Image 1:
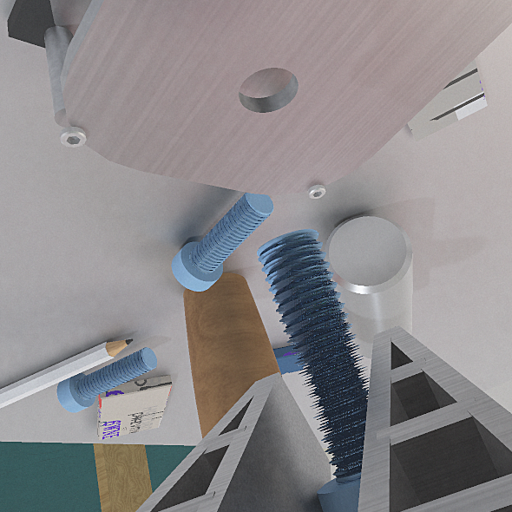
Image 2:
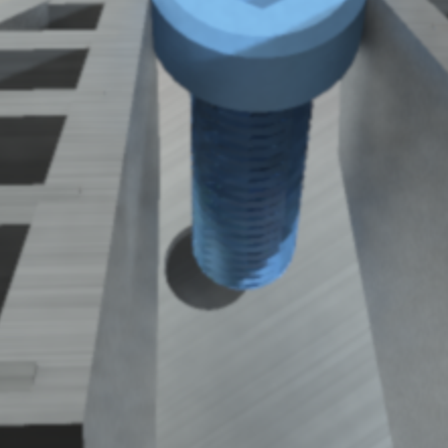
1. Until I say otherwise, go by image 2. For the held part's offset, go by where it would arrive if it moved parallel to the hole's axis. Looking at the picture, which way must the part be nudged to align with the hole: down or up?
Up
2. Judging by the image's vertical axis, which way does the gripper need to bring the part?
Up
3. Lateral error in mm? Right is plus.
4.0 mm
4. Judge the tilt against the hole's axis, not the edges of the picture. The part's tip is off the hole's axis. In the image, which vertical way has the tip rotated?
Down
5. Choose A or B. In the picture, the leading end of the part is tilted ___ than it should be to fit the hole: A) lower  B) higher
A
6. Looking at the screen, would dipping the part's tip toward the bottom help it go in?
No
